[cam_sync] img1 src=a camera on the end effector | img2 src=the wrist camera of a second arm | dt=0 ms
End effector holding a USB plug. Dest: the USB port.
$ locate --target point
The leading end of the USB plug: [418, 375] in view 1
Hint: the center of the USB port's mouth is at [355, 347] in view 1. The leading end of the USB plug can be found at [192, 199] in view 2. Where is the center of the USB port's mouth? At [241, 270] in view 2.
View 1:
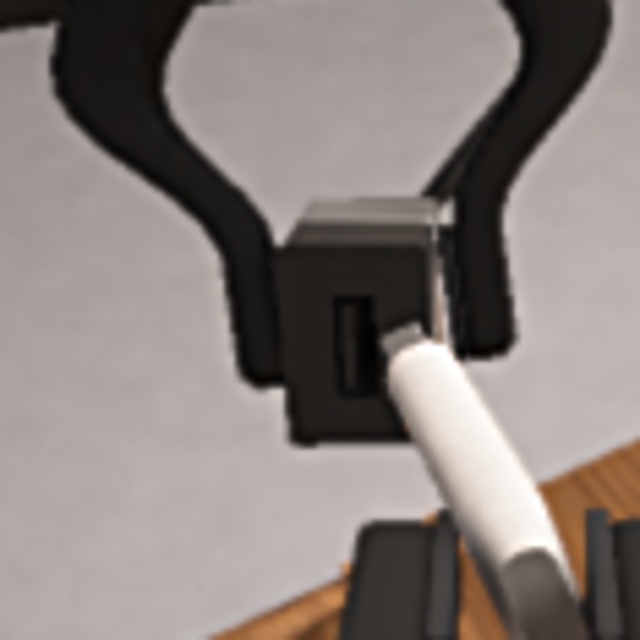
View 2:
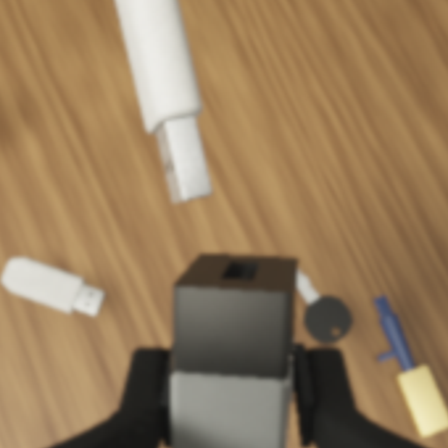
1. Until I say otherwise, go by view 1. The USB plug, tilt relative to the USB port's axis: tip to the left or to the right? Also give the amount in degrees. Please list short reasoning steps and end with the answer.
Tip at [418, 375]
50 mm back along its center line: [545, 609]
If it were straight, that would be at [376, 571]
The difference has a component of 175.4 px to the right
At about 12.71 px/mm, that's 175.4 / 12.71 = 13.8 mm
Its rear end leans asin(13.8 / 50) = 16° that way, so its tip points to the left
Answer: Left, 16°
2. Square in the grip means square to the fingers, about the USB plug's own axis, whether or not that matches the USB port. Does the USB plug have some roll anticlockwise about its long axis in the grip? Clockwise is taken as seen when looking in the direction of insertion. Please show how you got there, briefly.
Across its tip, its midline runs from [399, 384] to [436, 367]
Square in the fingers, that would run from [398, 378] to [438, 373]
So it's rolled about 20° anticlockwise
Answer: Yes
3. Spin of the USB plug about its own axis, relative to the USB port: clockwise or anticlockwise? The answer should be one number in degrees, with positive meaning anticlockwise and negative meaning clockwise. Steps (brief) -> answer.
Across its tip, its midline runs from [399, 384] to [436, 367]
Matched to the USB port, that would run from [398, 377] to [438, 373]
So it's rolled about 21° anticlockwise
Answer: +21
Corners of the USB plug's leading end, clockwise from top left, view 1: [378, 338], [416, 321], [456, 411], [420, 428]
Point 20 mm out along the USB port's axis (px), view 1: [335, 401]
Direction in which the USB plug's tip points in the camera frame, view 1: [-0.27, -0.36, 0.89]
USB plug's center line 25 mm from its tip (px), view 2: [154, 38]
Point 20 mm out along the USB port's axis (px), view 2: [244, 141]
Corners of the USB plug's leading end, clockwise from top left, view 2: [172, 204], [184, 200], [213, 194], [199, 198]
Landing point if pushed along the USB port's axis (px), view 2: [191, 267]
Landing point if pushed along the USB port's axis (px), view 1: [424, 347]
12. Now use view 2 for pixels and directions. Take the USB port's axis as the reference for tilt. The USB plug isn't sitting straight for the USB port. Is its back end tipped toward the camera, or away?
Away
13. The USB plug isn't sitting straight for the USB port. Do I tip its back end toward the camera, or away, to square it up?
Toward
